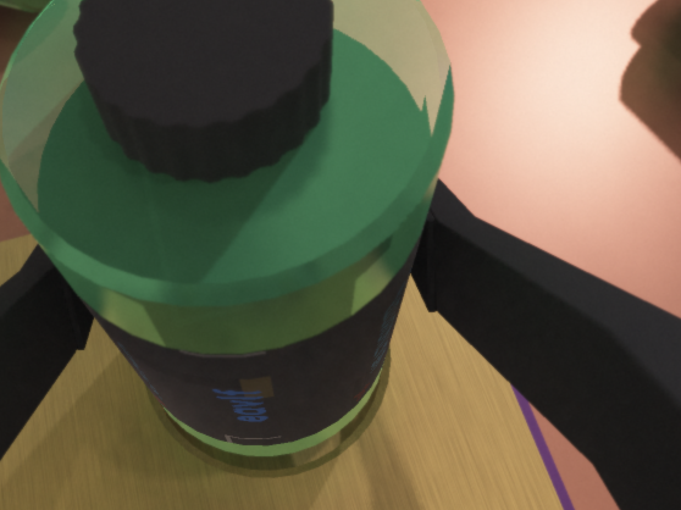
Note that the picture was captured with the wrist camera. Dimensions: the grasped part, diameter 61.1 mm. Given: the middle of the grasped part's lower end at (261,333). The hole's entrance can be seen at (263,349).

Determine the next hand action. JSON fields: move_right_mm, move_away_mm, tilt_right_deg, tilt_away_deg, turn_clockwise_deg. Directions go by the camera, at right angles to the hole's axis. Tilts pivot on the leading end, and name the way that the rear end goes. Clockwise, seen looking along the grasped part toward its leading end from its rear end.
{"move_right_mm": -0.2, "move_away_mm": -0.1, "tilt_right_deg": 0, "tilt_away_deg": 0, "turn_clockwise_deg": 0}

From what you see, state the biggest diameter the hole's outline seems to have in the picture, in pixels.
233 px

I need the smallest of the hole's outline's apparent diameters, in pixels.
224 px

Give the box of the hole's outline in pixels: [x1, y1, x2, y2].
[149, 244, 382, 468]

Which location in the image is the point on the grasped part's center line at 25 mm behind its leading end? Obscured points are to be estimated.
(254,297)

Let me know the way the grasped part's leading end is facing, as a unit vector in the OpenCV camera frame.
[0.14, 0.44, 0.89]

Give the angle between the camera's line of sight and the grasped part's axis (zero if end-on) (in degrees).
19°

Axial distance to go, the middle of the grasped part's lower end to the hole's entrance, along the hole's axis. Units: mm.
13 mm

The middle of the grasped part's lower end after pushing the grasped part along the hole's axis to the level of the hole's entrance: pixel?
(264,348)

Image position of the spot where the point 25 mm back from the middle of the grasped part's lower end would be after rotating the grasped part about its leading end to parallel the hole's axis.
(254,297)

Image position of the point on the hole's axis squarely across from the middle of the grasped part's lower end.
(260,333)
